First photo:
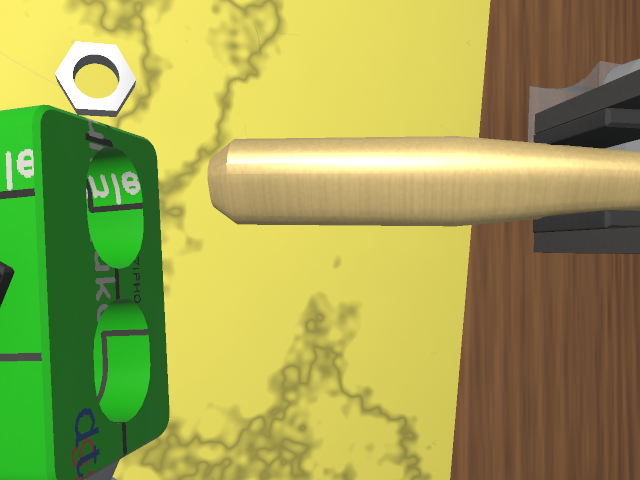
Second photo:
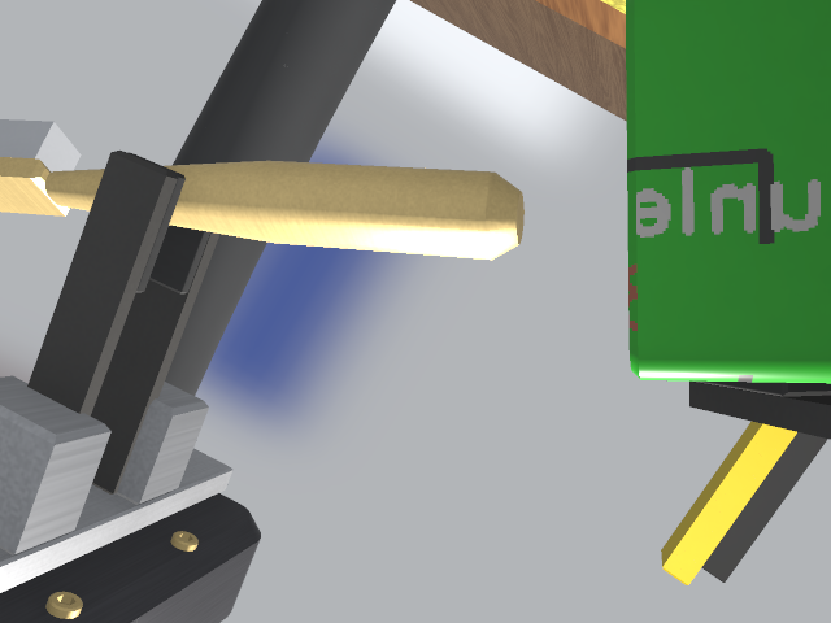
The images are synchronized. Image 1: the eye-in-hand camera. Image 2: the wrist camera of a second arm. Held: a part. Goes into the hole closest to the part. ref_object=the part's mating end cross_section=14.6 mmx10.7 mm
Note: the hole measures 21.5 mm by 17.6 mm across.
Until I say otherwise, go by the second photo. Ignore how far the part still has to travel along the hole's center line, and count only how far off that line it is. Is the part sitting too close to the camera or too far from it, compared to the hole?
Too far
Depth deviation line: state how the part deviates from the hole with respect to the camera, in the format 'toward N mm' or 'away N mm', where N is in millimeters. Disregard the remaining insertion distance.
away 3 mm
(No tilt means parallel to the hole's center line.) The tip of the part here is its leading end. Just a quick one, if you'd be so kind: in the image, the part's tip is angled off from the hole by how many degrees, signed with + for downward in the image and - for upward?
+6°
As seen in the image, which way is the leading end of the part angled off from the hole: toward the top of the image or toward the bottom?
bottom
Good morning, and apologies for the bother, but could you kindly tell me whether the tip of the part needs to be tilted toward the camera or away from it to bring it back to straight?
Toward
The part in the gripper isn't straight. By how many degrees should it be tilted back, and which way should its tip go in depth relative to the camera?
3°, tip toward the camera
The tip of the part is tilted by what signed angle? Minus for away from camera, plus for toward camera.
-3°
